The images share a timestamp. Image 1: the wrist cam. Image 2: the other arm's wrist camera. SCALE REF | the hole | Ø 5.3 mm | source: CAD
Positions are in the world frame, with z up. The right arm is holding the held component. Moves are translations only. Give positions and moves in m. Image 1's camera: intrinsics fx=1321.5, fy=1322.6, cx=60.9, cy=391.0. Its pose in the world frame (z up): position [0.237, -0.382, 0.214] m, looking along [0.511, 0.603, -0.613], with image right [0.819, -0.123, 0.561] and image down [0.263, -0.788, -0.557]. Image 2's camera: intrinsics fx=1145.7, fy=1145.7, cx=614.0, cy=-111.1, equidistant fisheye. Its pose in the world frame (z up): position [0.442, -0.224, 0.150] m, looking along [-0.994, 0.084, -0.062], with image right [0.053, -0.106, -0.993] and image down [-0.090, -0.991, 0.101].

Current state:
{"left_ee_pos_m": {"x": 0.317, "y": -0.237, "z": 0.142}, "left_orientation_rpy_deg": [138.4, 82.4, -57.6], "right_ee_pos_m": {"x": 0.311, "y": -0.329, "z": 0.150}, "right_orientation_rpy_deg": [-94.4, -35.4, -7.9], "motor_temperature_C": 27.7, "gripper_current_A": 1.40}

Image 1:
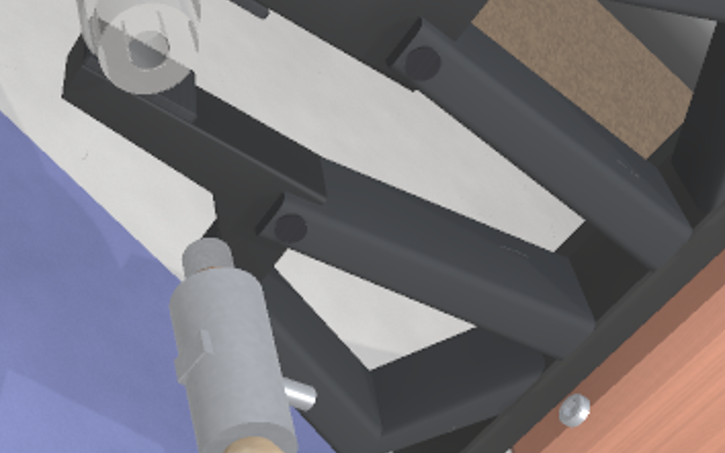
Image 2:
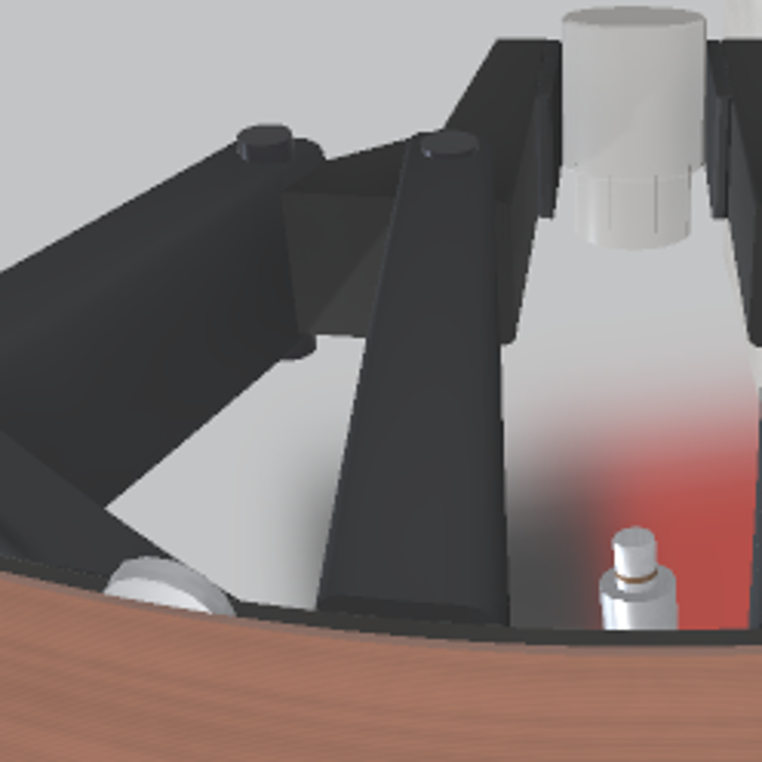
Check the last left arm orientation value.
[138.4, 82.4, -57.6]
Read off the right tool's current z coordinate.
0.150
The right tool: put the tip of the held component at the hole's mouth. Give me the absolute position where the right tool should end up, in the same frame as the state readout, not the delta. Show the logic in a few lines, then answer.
Now at {"x": 0.311, "y": -0.329, "z": 0.150}
Move by {"x": 0.004, "y": 0.040, "z": -0.004}
x: 0.311 + 0.004 = 0.315
y: -0.329 + 0.040 = -0.289
z: 0.150 - 0.004 = 0.146
So: {"x": 0.315, "y": -0.289, "z": 0.146}
